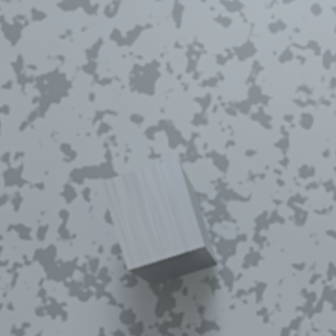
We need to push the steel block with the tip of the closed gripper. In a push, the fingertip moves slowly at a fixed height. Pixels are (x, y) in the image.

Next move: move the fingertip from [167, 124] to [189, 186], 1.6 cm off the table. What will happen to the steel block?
It slides, and turns clockwise by about 30° (seen from above).
